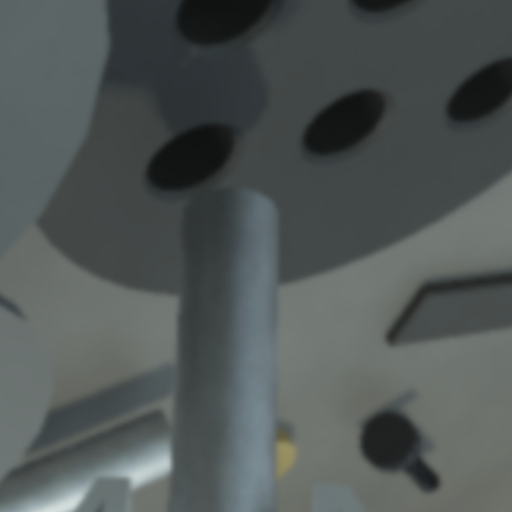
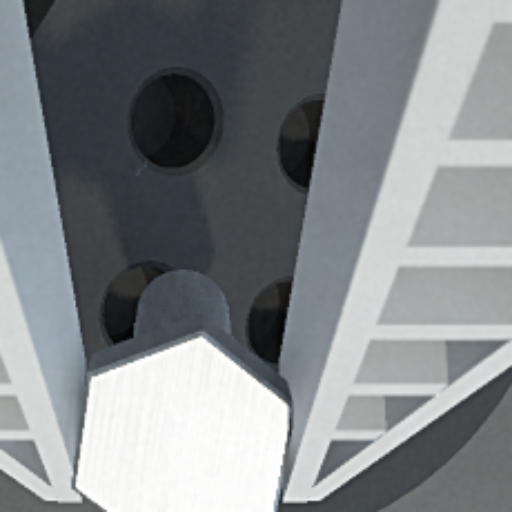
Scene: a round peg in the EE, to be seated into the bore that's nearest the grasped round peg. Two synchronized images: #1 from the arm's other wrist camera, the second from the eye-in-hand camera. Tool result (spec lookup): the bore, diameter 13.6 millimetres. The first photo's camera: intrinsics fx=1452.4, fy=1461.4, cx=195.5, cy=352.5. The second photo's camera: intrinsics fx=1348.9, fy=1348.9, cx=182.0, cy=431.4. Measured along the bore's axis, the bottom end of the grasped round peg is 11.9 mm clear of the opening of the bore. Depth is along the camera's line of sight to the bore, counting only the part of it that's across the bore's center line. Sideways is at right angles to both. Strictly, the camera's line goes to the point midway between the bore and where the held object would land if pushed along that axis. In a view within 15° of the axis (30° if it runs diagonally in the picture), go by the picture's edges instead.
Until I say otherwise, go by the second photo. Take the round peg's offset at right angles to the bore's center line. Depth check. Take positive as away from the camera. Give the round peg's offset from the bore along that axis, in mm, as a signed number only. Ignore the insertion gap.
-1

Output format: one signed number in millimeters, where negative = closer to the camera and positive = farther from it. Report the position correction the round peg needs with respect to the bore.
1

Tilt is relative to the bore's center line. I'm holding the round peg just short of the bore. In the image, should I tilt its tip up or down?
Down

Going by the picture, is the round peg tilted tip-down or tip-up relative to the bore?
tip-up

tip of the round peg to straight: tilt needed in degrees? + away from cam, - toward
-23°

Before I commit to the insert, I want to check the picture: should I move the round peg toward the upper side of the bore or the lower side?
Move it toward the lower side in the picture.

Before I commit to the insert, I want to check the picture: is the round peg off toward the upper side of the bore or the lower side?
It's off toward the upper side in the picture.
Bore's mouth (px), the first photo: [194, 163]
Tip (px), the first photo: [230, 216]
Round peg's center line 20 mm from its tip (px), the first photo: [226, 343]
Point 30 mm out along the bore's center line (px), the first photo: [286, 329]
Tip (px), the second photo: [182, 314]
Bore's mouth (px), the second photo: [147, 312]
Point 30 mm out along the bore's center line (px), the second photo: [241, 357]
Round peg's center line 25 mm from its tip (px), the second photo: [182, 358]
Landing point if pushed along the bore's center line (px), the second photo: [148, 298]
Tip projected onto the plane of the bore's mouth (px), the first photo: [195, 153]

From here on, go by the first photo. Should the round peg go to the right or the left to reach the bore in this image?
The left

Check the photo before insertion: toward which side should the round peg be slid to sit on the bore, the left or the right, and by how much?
The left, 1 mm

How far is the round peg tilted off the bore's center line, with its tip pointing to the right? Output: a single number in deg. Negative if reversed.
25
